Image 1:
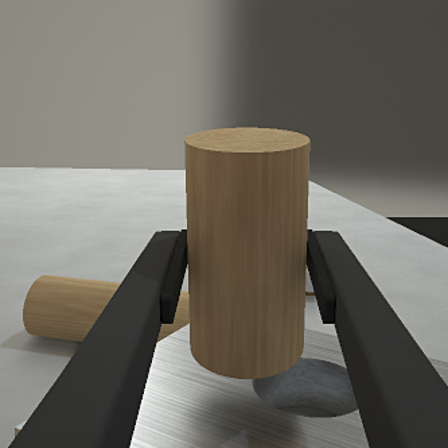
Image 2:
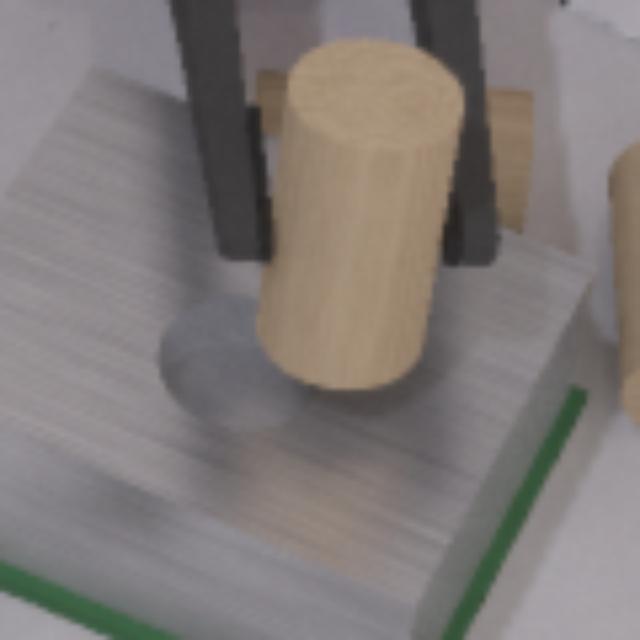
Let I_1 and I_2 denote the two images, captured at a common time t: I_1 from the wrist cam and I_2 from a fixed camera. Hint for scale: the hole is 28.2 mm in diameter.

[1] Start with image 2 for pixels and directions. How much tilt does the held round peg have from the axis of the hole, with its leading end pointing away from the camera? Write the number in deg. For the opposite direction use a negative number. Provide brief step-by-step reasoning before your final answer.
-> Leading end at x=339, y=331
50 mm back along its center line: x=375, y=99
If it were straight, that would be at x=369, y=133
The difference has a component of 37.4 px farther from the camera
At about 4.78 px/mm, that's 37.4 / 4.78 = 7.8 mm
Its upper end leans asin(7.8 / 50) = 9° that way, so its leading end points closer to the camera
Answer: -9
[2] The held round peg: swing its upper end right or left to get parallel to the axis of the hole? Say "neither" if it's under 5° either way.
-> neither
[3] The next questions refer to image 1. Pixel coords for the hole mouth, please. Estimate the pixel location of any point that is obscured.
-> x=309, y=384
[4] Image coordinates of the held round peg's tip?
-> x=246, y=342
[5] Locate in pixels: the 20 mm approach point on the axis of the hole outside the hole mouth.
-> x=312, y=305
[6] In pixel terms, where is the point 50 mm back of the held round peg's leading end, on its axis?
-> x=247, y=142
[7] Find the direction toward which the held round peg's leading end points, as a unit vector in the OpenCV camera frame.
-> [0.00, 0.97, 0.23]
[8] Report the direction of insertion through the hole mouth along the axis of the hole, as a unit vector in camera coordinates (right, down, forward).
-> [-0.03, 1.00, 0.08]
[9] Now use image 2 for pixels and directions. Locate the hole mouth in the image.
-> x=241, y=361
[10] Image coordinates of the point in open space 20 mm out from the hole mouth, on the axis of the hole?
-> x=249, y=287
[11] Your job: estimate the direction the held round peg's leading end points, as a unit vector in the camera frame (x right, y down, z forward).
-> [-0.10, 0.74, 0.67]
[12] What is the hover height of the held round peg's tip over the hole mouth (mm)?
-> 9.7 mm
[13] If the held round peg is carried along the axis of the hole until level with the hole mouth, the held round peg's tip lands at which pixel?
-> x=334, y=366
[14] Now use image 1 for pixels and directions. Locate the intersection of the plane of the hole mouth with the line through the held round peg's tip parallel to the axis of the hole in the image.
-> x=245, y=380
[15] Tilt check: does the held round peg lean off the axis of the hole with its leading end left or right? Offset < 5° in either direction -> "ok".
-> ok
